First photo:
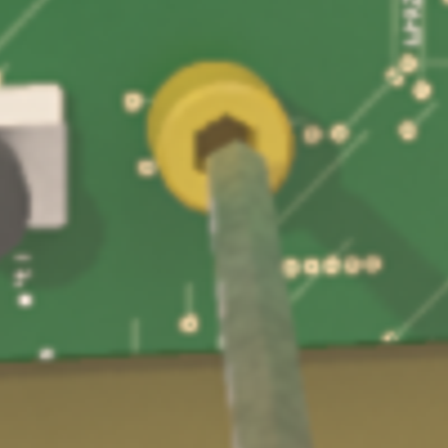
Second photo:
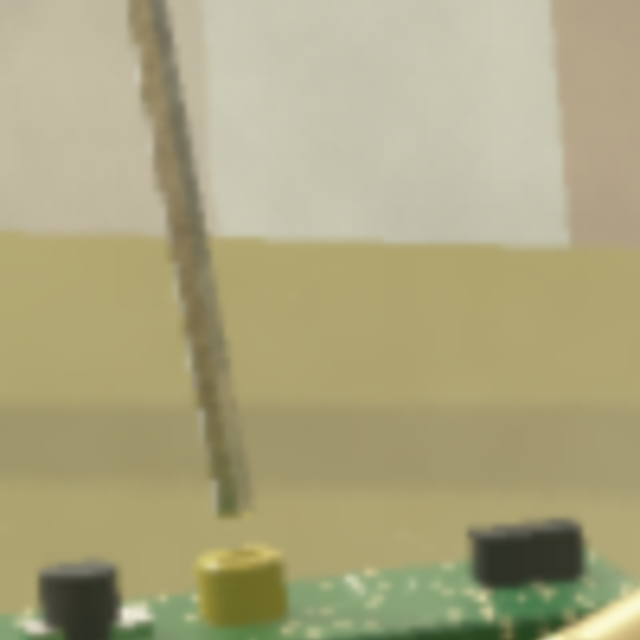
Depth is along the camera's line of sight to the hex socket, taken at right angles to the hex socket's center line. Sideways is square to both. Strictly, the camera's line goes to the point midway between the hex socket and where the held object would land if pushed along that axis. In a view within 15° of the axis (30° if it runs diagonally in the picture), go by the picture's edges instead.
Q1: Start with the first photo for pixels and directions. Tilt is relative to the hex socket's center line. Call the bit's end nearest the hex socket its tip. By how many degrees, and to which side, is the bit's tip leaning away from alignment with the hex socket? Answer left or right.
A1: 7 degrees, right
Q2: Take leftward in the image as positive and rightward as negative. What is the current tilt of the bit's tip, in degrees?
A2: -7°
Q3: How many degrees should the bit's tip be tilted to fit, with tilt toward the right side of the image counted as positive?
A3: -7°
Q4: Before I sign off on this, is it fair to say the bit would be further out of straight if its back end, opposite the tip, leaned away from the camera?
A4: Yes
